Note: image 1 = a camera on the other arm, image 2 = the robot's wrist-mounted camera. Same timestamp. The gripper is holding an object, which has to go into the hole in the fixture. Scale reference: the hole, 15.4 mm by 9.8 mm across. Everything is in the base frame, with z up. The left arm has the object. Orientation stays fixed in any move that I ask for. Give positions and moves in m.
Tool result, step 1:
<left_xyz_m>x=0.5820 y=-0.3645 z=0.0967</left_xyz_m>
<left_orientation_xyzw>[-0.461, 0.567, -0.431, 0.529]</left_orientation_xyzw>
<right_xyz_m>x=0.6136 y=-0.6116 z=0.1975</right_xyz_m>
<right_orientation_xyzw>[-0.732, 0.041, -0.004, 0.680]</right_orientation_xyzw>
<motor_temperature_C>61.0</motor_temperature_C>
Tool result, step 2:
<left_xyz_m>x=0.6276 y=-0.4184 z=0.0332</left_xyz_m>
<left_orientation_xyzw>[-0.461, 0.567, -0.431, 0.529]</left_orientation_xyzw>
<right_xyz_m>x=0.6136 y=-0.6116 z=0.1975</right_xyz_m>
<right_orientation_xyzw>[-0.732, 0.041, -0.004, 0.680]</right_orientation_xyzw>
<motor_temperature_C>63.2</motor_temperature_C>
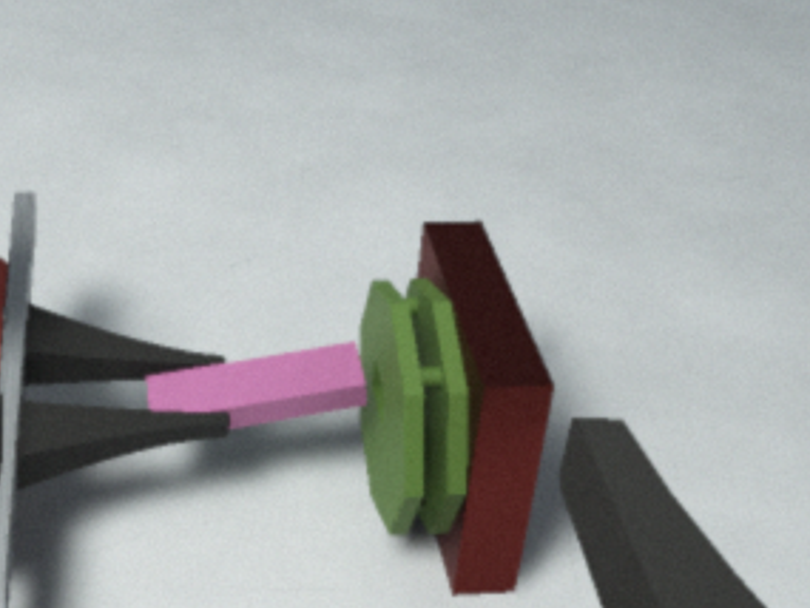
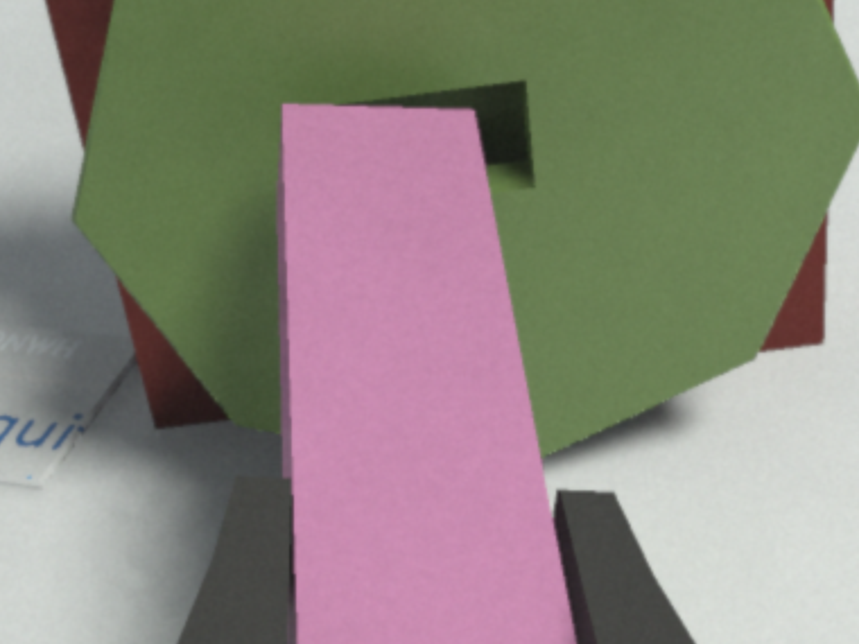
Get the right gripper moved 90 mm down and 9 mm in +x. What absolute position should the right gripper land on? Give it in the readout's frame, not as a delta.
x=0.6226 y=-0.6116 z=0.1075

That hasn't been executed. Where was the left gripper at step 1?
x=0.5820 y=-0.3645 z=0.0967

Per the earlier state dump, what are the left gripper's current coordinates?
x=0.6276 y=-0.4184 z=0.0332

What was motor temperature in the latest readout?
63.2 C
